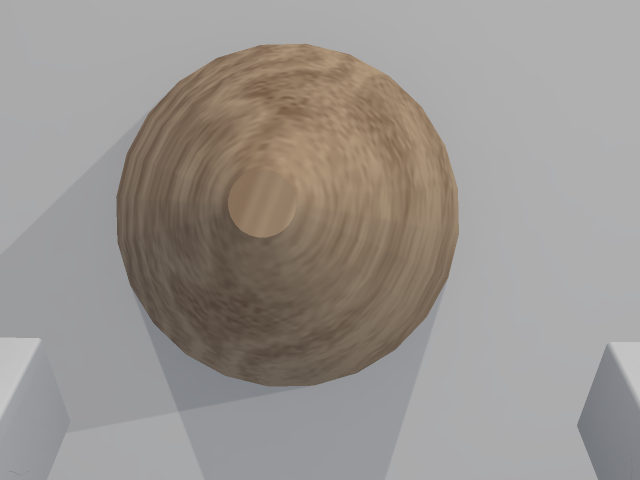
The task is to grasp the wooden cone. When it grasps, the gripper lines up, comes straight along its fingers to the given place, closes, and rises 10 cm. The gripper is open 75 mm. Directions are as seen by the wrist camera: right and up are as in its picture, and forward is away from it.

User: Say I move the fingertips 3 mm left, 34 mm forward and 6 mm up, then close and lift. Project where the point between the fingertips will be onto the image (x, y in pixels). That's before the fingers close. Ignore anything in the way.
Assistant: (306, 315)

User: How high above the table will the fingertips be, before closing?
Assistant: 14 mm

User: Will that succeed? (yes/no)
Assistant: no

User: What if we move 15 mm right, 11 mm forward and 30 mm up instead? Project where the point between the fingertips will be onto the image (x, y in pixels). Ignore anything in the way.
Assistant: (417, 177)

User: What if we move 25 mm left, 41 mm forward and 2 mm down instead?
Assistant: (199, 351)

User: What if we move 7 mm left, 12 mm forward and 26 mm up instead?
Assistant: (278, 203)
